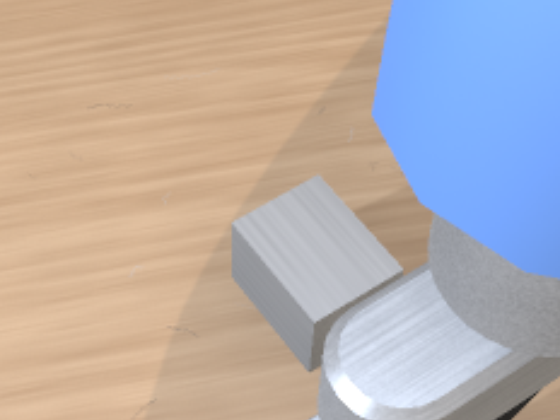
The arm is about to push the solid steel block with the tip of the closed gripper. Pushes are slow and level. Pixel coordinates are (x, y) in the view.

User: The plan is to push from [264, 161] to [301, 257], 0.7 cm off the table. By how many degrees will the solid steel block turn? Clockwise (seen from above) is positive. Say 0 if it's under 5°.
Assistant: 0
